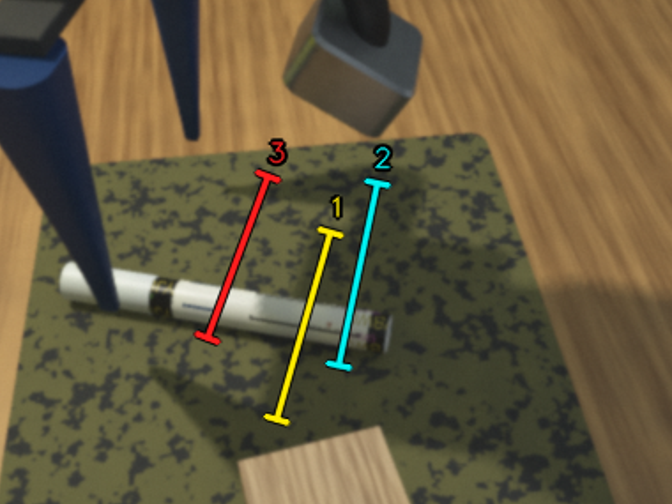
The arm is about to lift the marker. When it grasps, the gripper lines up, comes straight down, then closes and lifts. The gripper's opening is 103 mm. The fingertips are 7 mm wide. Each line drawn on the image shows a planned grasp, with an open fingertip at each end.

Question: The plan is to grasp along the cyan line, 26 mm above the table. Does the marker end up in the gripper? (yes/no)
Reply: no
